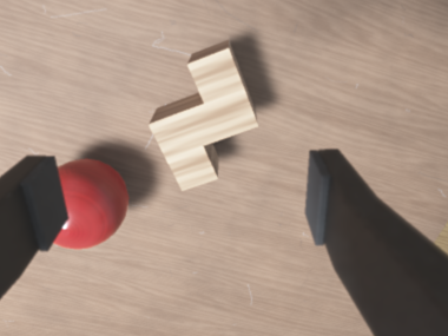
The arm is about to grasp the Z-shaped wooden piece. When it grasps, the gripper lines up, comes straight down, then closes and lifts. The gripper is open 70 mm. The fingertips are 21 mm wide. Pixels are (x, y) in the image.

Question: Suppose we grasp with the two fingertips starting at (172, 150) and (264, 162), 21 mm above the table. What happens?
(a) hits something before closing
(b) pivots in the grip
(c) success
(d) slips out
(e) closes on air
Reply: a
